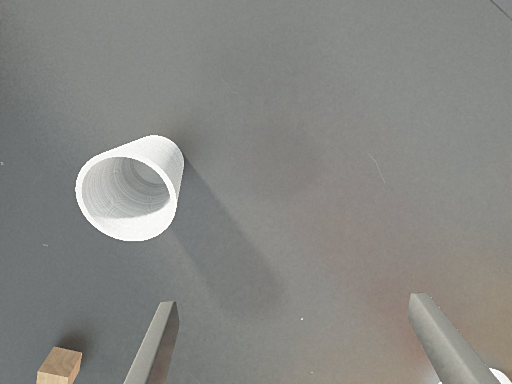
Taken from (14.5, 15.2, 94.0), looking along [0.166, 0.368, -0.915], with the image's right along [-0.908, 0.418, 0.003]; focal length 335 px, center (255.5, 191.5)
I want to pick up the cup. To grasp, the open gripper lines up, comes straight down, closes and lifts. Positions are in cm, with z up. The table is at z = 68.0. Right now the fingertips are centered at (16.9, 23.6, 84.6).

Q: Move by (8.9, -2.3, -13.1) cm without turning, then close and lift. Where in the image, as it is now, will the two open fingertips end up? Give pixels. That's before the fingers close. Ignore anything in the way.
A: (94, 199) and (206, 194)

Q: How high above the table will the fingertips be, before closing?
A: 3.5 cm

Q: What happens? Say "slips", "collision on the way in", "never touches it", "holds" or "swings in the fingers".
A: holds

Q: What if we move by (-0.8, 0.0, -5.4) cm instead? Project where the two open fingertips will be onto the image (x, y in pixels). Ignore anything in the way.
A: (214, 229) and (380, 222)

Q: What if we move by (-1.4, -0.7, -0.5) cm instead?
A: (203, 276) and (436, 268)
